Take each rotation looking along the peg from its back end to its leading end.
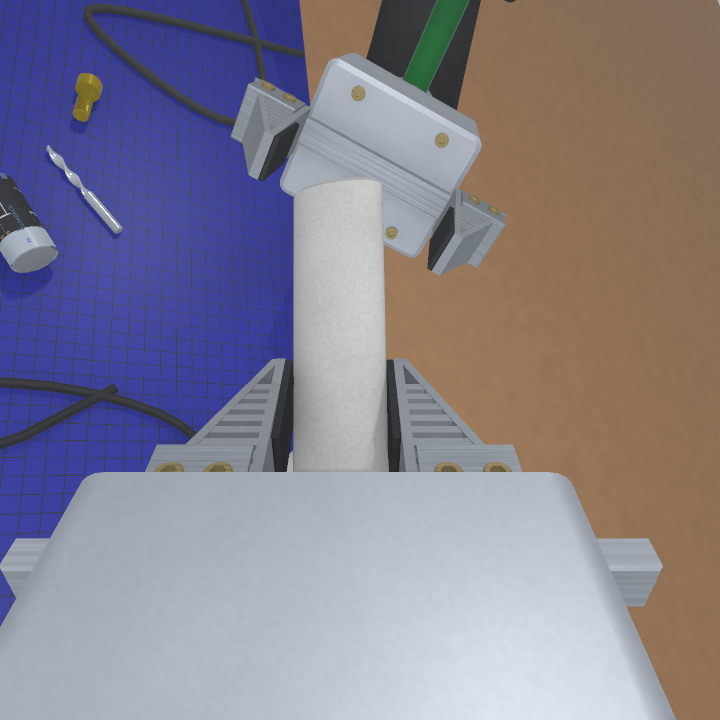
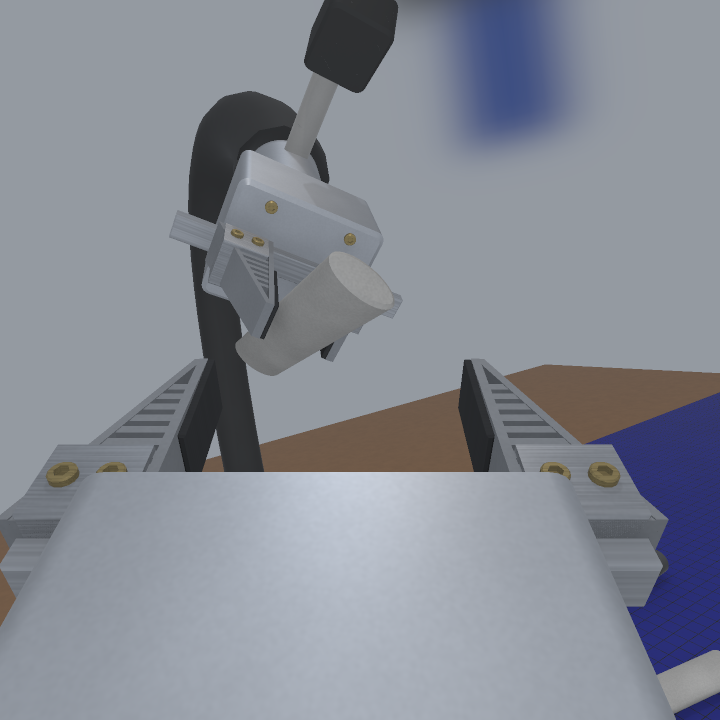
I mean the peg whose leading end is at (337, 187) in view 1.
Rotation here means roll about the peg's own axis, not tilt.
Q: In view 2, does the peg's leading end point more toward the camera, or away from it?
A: Toward
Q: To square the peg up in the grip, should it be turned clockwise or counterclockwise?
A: Clockwise
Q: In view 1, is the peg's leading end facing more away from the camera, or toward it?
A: Away
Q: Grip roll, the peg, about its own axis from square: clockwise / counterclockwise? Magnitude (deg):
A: Counterclockwise, 20 degrees
